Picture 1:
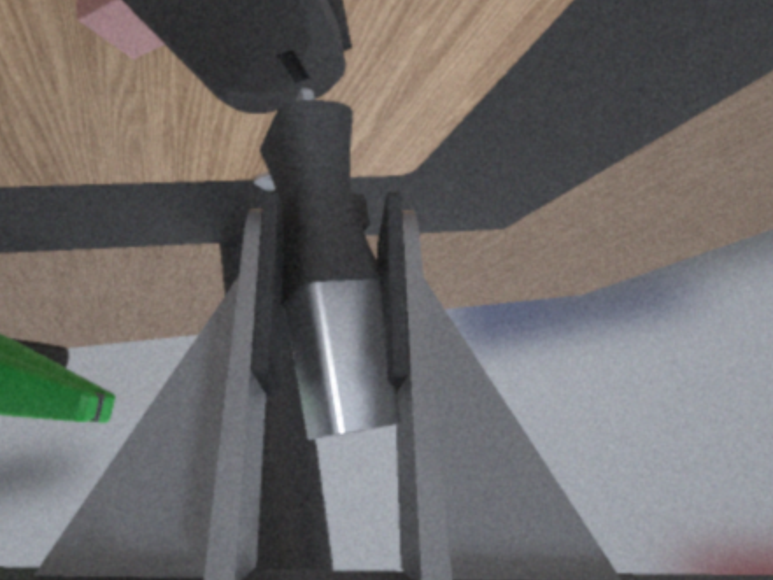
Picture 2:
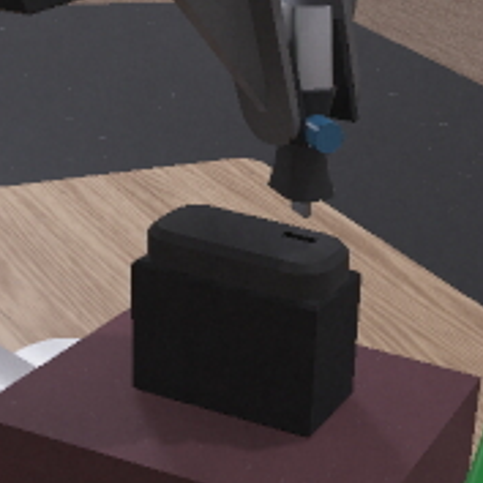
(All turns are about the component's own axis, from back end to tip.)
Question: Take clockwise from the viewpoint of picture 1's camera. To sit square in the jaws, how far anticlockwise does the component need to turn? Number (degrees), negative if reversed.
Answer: 20
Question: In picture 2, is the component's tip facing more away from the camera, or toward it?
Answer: Away
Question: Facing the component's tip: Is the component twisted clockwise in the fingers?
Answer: No
